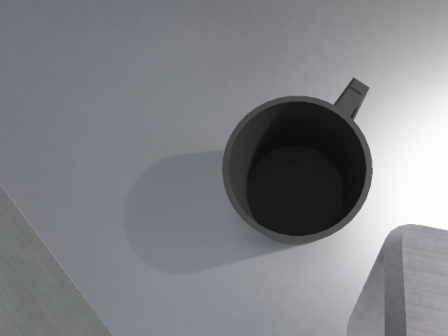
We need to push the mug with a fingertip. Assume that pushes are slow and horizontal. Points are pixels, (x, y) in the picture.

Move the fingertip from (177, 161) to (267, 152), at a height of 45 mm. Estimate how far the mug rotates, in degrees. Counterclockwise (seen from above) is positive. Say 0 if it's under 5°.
-8
